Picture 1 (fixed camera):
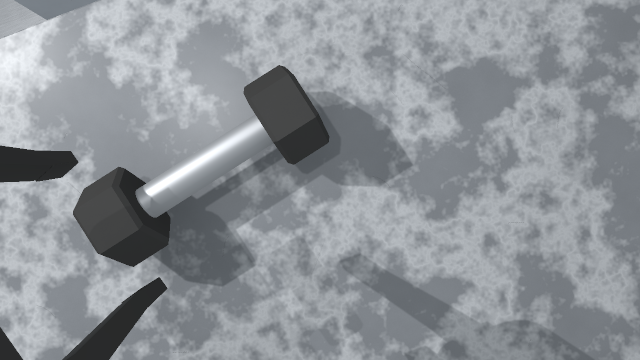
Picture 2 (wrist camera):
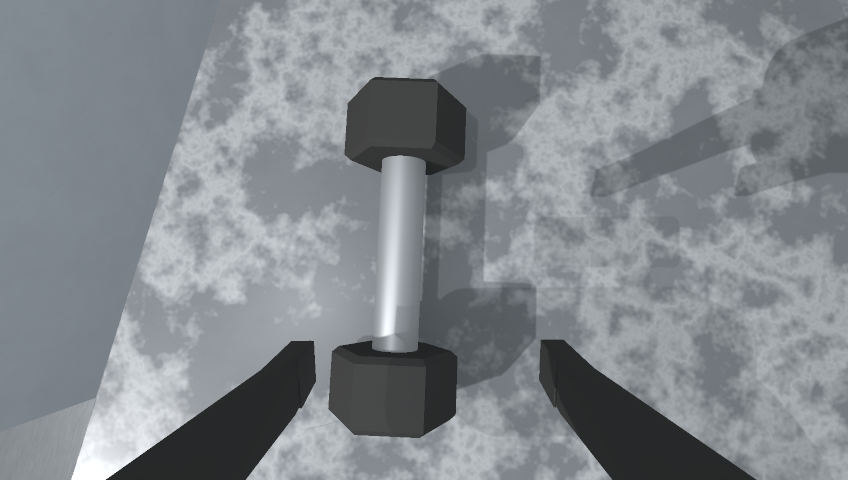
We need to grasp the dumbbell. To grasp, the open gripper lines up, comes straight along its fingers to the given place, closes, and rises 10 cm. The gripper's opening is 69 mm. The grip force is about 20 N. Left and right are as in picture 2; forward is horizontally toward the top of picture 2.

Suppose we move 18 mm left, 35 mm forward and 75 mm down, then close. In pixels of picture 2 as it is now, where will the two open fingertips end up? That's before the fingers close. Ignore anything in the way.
(320, 259) and (459, 259)

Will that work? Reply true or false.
false

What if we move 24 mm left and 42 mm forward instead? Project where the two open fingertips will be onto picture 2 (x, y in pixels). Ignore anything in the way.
(243, 225) and (460, 224)
